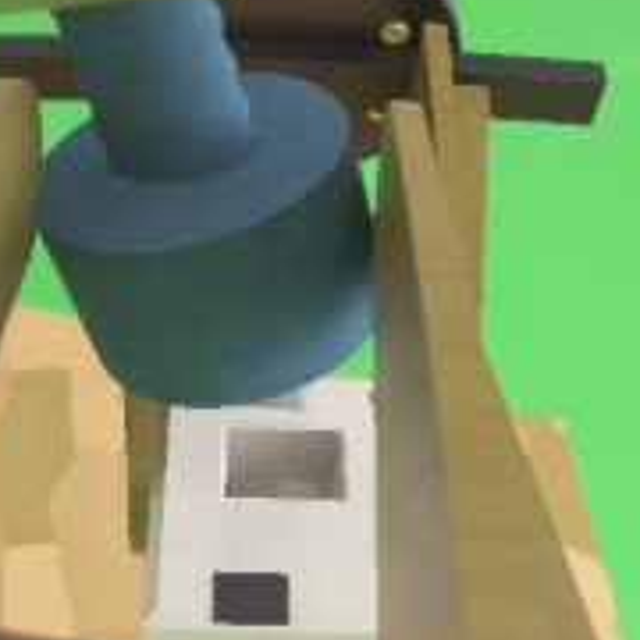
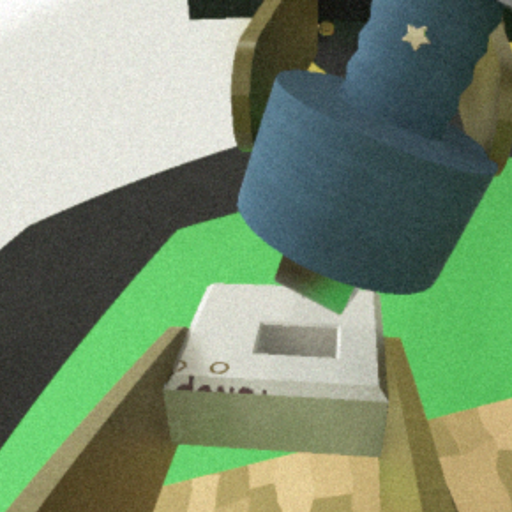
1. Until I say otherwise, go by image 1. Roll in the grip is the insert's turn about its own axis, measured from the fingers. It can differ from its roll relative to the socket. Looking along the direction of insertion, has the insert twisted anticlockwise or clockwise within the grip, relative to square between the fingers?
clockwise
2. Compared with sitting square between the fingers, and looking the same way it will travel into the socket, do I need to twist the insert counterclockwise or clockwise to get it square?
counterclockwise
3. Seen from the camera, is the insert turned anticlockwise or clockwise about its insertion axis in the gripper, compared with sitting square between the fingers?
Clockwise
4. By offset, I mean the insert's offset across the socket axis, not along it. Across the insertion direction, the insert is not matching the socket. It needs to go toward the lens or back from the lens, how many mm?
Toward the lens, 2.7 mm.
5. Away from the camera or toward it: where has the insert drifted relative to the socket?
Away from it
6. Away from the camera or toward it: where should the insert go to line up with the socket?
Toward it
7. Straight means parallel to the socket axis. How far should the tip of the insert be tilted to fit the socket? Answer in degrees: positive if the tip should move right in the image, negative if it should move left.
-18°
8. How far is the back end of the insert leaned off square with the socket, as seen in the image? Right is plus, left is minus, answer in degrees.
-18°
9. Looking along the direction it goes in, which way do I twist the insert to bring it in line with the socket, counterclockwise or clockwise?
Twist it 18° counterclockwise.
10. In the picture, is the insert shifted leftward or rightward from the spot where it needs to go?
It's shifted leftward.
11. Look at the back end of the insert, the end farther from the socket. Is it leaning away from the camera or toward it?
Away
